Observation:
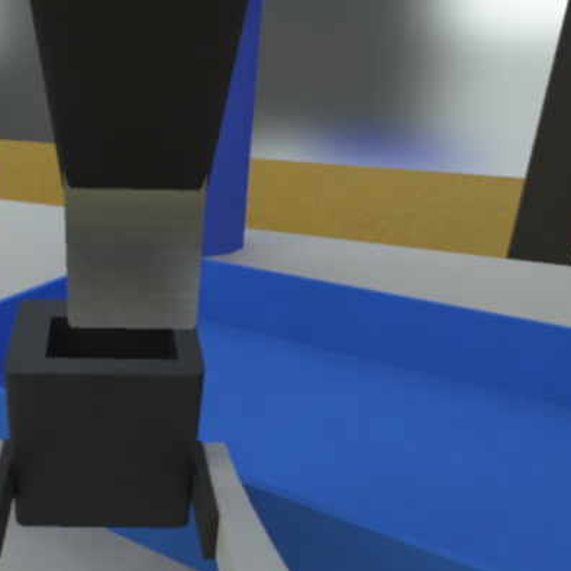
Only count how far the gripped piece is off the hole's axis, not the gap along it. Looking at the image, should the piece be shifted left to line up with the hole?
Yes
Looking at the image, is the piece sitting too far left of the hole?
No
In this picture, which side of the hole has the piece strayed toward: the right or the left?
It has strayed toward the right.
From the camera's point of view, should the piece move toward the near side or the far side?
Toward the far side.
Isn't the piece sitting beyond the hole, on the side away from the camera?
No
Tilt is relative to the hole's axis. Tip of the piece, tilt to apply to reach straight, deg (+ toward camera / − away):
-2°
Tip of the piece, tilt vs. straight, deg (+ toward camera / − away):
2°
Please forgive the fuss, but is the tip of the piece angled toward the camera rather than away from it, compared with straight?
Yes
